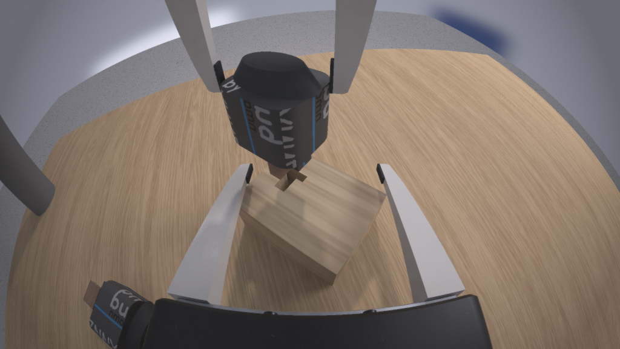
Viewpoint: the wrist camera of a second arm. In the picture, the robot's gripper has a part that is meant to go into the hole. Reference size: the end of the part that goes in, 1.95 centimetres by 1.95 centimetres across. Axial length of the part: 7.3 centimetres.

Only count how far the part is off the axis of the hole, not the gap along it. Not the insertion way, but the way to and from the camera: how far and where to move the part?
2.7 mm farther from the camera
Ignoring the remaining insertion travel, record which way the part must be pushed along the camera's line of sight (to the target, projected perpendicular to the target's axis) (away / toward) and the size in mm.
Away, 2.7 mm
